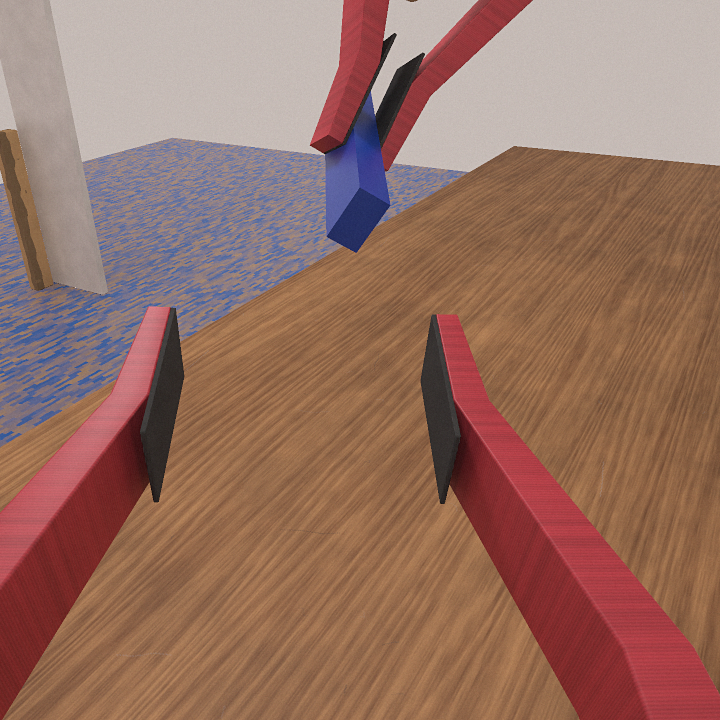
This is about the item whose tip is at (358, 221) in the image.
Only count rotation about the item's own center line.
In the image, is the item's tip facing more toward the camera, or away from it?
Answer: toward
